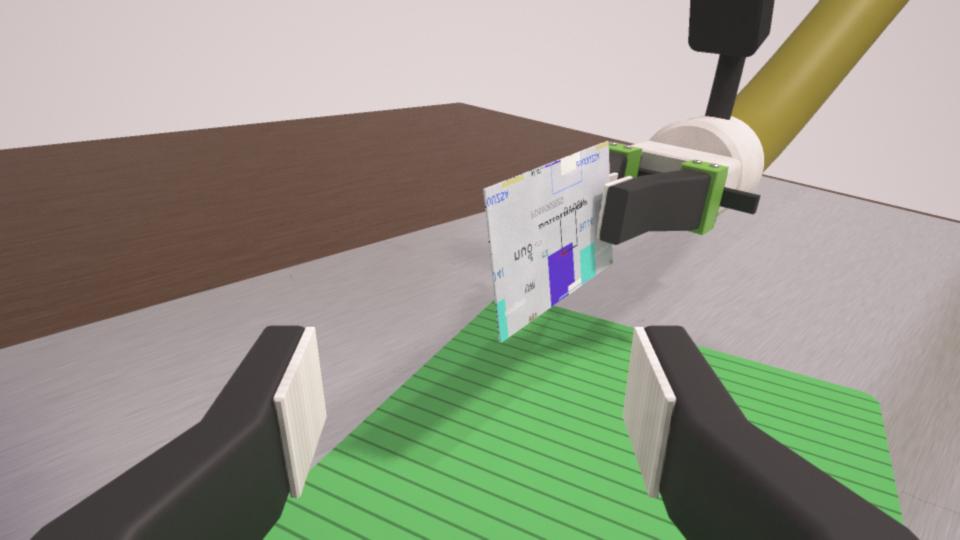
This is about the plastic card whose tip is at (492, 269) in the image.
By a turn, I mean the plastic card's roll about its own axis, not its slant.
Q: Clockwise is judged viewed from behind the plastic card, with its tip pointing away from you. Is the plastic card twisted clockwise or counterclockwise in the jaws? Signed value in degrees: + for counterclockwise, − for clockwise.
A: -10.9
